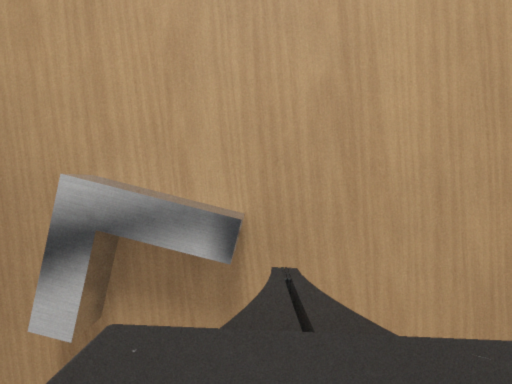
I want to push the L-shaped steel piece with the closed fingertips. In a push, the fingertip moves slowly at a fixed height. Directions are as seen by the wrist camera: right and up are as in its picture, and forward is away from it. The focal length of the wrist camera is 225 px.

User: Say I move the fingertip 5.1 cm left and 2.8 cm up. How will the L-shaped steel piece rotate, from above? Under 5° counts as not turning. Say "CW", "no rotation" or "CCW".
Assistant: CCW

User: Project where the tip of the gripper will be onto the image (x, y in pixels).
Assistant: (206, 233)

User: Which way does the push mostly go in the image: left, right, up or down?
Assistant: left

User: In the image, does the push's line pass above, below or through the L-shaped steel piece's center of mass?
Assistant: Above it

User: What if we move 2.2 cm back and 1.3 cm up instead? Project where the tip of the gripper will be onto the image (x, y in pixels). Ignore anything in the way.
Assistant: (288, 267)

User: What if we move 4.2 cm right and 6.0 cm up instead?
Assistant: (346, 185)

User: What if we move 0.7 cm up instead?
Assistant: (283, 265)

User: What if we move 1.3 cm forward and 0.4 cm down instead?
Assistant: (281, 274)

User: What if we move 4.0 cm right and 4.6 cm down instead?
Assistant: (343, 345)
